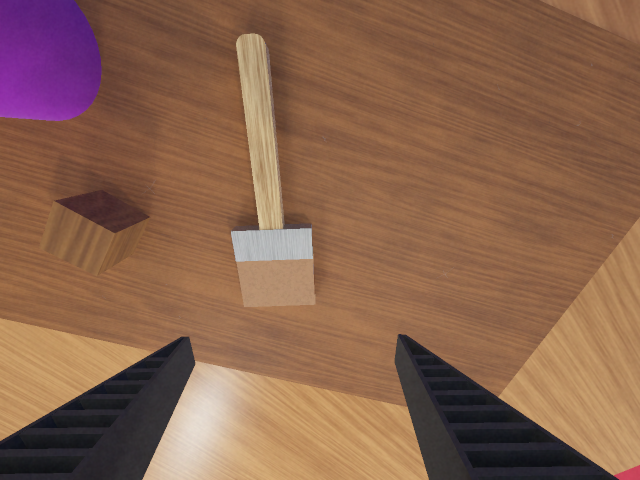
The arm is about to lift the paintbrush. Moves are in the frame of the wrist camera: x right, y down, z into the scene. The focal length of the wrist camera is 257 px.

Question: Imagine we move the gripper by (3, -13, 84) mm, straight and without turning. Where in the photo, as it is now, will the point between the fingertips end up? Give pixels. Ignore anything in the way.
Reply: (310, 282)

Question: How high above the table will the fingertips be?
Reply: 38 mm

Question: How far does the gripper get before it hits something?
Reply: All the way

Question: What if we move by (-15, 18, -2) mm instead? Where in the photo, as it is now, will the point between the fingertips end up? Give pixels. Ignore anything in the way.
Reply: (256, 397)

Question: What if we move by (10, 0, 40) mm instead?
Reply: (319, 318)

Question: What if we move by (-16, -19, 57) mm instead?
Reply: (277, 280)

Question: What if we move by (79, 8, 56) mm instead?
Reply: (430, 323)

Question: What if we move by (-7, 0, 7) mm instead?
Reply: (280, 342)

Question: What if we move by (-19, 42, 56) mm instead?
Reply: (273, 378)

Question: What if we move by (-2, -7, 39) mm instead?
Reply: (298, 306)

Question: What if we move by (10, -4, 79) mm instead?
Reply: (319, 297)
